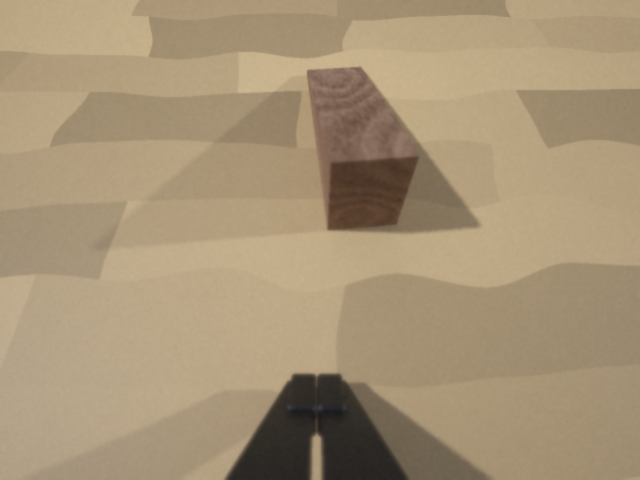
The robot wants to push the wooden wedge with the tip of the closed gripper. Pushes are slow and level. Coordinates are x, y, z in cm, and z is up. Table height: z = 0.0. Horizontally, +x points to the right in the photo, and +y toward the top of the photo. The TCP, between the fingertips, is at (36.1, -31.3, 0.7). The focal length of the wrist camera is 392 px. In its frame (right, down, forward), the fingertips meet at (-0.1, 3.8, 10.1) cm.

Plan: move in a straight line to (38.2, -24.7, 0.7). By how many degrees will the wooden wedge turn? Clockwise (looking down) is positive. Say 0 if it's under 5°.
-7

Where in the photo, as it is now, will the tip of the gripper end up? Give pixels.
(379, 183)

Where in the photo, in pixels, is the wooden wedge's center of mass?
(352, 140)

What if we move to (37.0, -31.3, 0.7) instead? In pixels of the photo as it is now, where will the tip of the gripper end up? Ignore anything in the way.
(351, 386)
